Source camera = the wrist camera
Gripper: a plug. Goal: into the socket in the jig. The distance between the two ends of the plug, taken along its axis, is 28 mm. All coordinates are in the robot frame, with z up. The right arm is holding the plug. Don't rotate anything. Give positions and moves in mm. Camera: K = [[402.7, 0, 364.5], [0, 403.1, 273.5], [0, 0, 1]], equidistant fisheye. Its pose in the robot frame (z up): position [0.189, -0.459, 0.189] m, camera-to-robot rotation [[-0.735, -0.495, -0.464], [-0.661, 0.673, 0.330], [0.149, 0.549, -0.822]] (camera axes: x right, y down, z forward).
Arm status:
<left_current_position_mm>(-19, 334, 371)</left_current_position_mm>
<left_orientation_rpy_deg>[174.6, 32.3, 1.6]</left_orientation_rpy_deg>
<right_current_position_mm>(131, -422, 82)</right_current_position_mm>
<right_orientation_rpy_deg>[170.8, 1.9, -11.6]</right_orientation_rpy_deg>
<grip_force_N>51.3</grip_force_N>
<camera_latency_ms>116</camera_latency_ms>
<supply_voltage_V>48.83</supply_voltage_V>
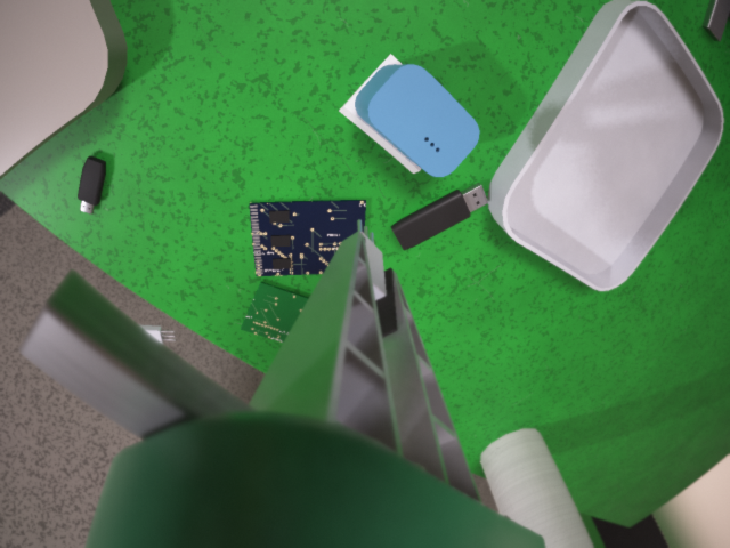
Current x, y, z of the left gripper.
(-19, 334, 371)
